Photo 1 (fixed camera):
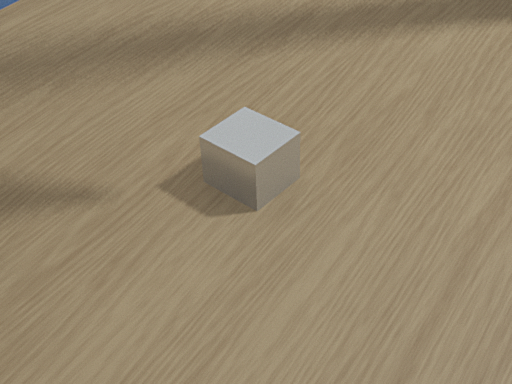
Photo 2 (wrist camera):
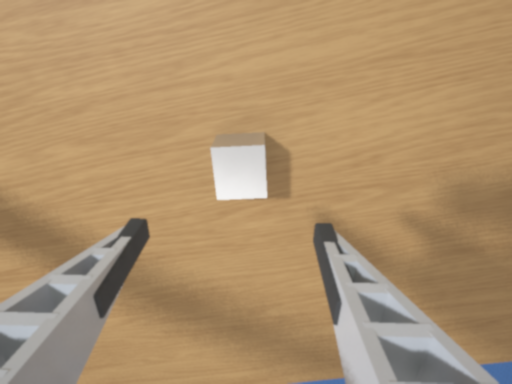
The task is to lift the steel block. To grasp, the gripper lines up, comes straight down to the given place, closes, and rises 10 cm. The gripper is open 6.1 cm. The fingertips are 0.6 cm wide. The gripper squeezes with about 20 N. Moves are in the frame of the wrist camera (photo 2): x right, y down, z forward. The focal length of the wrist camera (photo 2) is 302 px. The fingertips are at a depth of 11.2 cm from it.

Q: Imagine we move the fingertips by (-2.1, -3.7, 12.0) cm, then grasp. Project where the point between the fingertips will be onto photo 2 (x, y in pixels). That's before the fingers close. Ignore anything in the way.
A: (216, 162)

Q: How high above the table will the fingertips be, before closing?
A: 1.4 cm

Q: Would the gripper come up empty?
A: Yes

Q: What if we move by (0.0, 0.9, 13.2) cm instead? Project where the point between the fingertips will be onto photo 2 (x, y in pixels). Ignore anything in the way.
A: (244, 220)

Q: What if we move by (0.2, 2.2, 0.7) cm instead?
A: (238, 284)

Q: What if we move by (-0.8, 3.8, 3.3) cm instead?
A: (219, 299)

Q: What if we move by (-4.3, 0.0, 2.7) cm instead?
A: (142, 222)

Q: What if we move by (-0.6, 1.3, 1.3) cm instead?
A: (218, 257)

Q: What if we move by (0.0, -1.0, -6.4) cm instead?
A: (197, 217)
